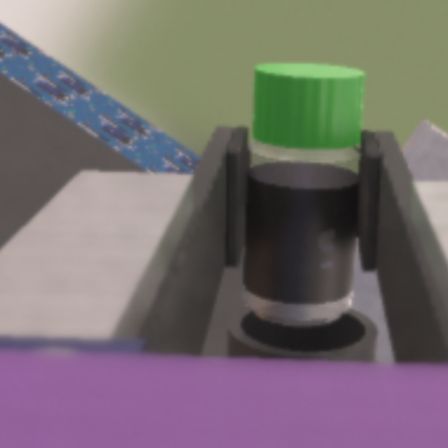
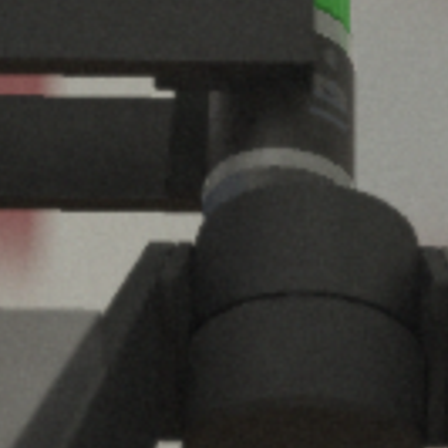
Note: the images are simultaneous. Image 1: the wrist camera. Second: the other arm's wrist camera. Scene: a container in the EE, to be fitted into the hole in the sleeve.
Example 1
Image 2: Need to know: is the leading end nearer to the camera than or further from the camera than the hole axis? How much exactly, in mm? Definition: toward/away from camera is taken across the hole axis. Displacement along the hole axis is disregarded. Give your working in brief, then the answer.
Image 2: leading end at (278,225), hole at (306,250)
Image 1: leading end at (296,309), hole at (303,326)
Let g be the gap along the axis, d the offset away from image 2's camera, and s the offset to the right in image 2
s ≈ -3.7 mm
In image 2 it looks 3.1 mm out along the axis: 0.82 g - 0.57 d - 0.01 s = 3.1
In image 1 it looks -1.4 mm across the axis (right is positive): -1.0 d - 0.02 s = -1.4
Solving: g = 4.8 mm, d = 1.5 mm
Answer: further, 1.5 mm
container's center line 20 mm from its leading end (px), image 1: (302,204)
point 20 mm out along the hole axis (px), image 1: (308,224)
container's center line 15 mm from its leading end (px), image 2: (281,135)
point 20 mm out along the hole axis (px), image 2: (309,127)
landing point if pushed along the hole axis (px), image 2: (277,256)
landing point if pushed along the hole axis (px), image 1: (294,333)
